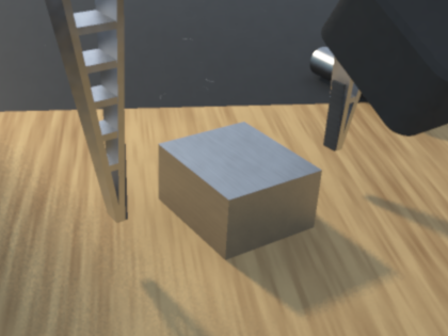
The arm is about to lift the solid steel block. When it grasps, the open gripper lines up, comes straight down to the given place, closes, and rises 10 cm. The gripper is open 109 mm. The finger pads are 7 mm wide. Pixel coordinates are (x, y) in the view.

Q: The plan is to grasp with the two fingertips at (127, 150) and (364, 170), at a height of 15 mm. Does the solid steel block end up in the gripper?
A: No
